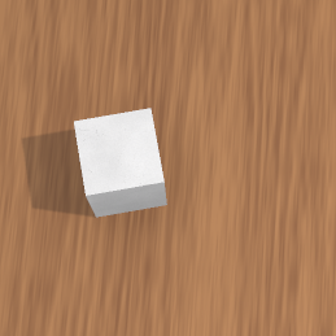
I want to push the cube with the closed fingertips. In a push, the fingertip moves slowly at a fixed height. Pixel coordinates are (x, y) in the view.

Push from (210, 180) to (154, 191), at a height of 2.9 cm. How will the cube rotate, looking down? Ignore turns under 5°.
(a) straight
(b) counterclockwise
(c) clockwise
c
